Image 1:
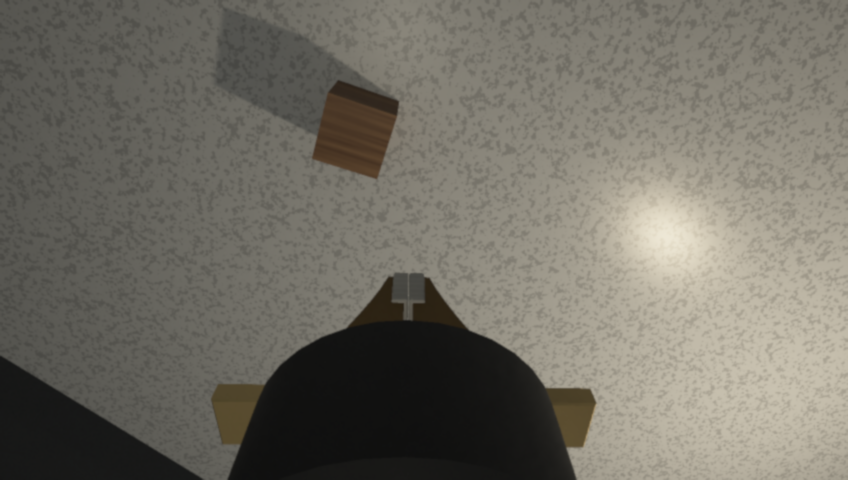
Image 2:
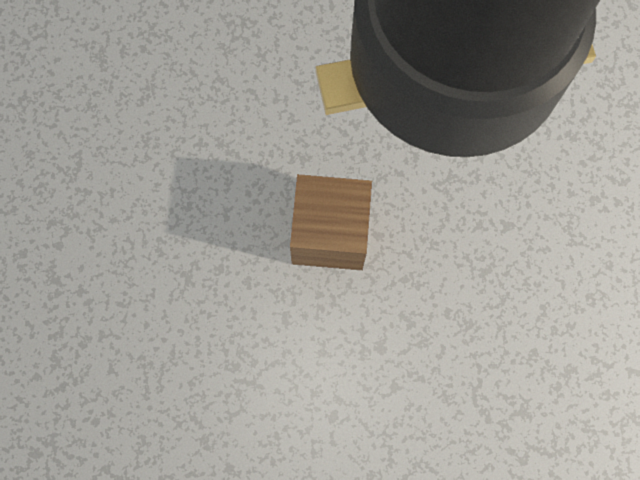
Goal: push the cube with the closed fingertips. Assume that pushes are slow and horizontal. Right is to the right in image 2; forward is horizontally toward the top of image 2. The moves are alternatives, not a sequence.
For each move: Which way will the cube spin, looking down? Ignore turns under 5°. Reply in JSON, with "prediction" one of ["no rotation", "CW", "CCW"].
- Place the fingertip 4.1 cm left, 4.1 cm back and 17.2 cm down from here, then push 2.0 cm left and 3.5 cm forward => {"prediction": "CW"}
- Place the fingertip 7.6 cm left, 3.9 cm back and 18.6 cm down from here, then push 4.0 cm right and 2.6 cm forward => {"prediction": "CCW"}
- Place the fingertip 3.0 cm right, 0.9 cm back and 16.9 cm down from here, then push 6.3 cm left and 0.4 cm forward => {"prediction": "CW"}
